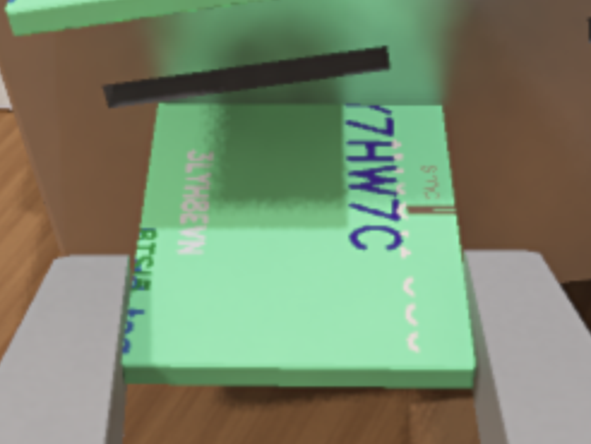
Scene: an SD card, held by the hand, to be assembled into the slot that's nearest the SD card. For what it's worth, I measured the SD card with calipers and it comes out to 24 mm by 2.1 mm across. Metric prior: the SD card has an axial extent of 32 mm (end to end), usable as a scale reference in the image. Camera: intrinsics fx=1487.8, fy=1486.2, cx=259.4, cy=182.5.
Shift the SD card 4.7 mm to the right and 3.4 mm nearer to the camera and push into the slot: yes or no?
No. That move goes the wrong way. Twist the SD card 10° anticlockwise, as seen from its back end. Shift the SD card 4.7 mm to the left and 3.4 mm nearer to the camera. Then push it straight in.
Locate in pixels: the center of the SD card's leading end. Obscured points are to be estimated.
(299, 113)
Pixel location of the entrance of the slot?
(245, 77)
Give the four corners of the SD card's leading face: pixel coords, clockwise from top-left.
(158, 102), (441, 104), (439, 124), (159, 122)
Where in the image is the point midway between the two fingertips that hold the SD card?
(296, 277)
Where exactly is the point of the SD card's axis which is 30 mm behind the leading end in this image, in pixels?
(297, 356)
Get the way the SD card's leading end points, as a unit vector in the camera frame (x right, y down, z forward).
[0.03, -0.60, 0.80]
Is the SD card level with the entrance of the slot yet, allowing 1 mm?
yes
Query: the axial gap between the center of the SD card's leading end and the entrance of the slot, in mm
0.1 mm
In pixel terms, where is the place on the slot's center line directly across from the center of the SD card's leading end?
(245, 78)
